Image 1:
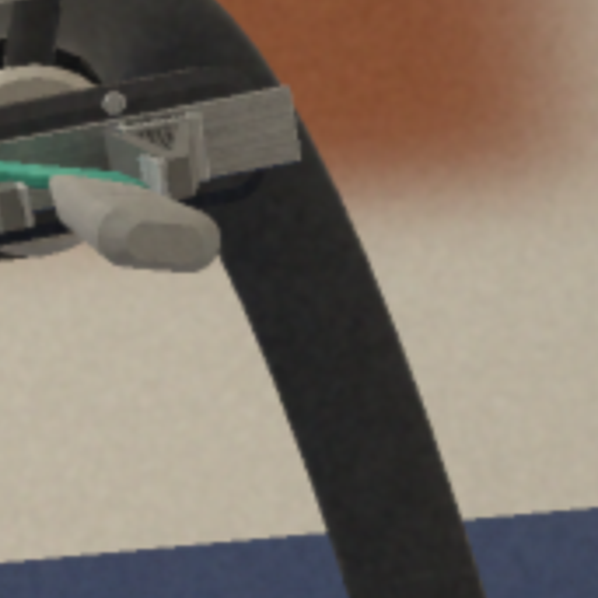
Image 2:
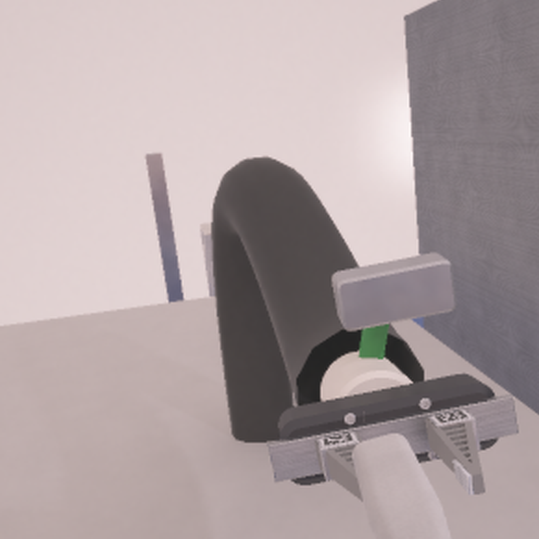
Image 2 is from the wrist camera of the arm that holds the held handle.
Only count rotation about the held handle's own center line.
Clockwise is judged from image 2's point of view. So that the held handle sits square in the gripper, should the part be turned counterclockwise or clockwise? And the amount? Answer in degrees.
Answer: clockwise, 16°
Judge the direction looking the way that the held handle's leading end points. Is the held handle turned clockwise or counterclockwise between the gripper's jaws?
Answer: counterclockwise
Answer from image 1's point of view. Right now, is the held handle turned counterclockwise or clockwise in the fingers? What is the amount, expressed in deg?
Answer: clockwise, 16°
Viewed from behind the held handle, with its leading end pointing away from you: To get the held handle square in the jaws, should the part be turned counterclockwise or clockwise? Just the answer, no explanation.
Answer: clockwise
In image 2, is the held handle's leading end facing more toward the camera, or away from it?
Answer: away
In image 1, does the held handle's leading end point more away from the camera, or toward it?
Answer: toward
